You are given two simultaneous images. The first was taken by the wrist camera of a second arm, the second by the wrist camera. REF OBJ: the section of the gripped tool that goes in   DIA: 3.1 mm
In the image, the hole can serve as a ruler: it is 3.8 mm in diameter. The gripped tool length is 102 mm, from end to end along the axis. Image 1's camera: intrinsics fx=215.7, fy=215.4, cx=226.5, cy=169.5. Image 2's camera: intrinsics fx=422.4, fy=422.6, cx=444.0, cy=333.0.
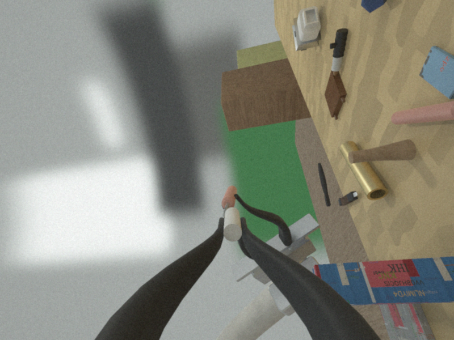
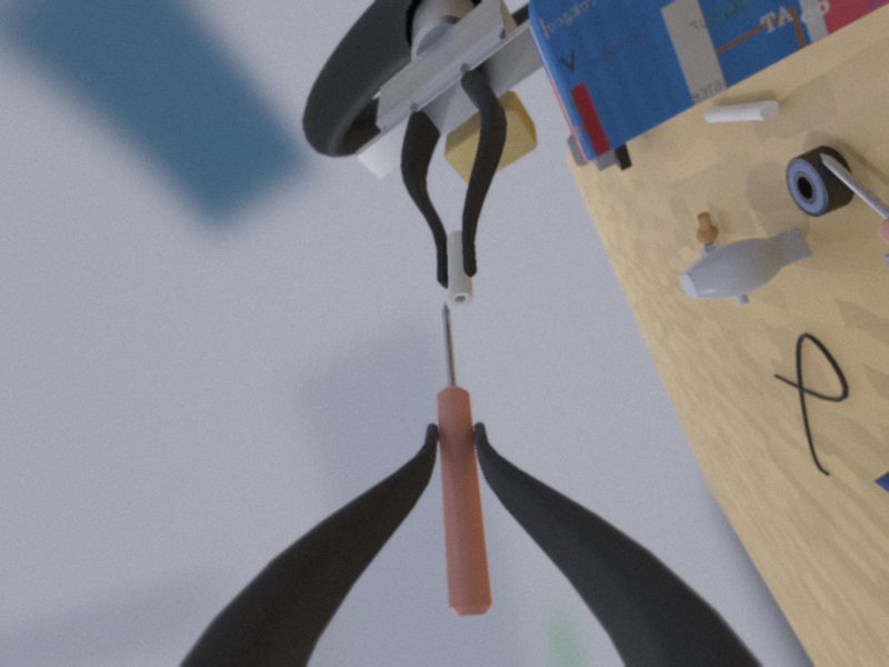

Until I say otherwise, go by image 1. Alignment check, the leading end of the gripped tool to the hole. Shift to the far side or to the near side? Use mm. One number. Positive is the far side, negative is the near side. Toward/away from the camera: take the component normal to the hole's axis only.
-3.0
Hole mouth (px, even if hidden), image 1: [232, 214]
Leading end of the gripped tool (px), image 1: [223, 218]
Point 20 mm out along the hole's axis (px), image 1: [232, 206]
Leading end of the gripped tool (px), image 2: [445, 302]
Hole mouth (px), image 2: [460, 299]
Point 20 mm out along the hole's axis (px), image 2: [462, 343]
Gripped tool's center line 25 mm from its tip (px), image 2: [449, 356]
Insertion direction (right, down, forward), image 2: [-0.02, -0.85, 0.53]
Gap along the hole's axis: 0.2 mm
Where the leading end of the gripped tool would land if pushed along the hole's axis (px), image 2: [445, 301]
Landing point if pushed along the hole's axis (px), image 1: [223, 218]
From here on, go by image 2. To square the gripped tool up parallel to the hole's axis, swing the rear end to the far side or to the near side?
Far side
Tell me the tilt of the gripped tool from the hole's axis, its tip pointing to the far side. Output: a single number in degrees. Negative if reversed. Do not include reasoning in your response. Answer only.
2.1
